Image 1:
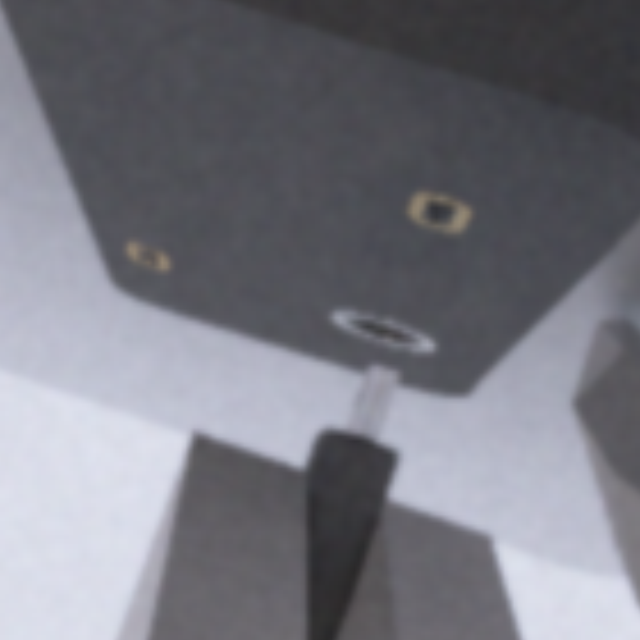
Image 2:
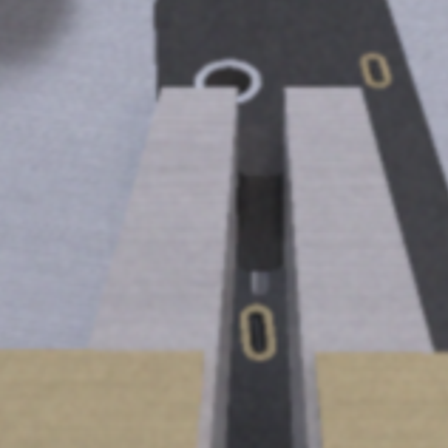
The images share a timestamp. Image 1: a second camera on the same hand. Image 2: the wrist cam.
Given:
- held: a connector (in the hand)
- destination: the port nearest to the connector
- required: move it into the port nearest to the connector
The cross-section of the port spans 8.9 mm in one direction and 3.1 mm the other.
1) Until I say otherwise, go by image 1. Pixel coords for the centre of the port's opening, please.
[439, 212]
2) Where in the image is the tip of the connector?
[383, 370]
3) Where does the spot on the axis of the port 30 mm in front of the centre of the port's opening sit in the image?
[344, 514]
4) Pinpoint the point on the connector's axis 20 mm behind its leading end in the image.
[313, 573]
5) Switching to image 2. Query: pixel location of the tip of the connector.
[260, 275]
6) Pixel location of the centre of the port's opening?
[257, 332]
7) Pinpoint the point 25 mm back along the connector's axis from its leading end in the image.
[260, 162]
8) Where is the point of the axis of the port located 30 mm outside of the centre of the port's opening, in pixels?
[254, 215]
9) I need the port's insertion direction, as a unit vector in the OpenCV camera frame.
[0.02, 0.77, 0.64]
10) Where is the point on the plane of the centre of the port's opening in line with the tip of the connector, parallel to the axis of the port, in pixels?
[261, 334]
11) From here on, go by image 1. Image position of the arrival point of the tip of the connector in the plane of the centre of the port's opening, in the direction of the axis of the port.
[433, 209]
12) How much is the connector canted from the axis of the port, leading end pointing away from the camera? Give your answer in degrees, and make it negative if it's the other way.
-2
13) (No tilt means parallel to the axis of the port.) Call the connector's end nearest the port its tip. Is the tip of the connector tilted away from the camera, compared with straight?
No
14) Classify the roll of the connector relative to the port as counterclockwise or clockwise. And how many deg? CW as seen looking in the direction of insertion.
Clockwise, 6°
